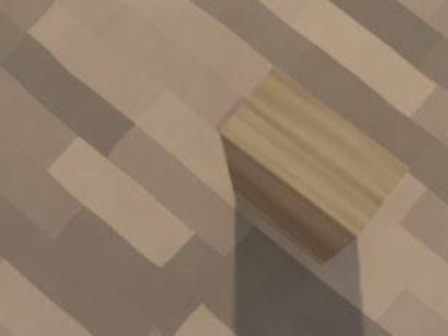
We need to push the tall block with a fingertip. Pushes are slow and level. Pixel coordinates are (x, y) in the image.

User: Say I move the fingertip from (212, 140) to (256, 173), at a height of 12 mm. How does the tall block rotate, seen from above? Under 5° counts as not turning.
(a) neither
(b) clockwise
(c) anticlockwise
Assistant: a
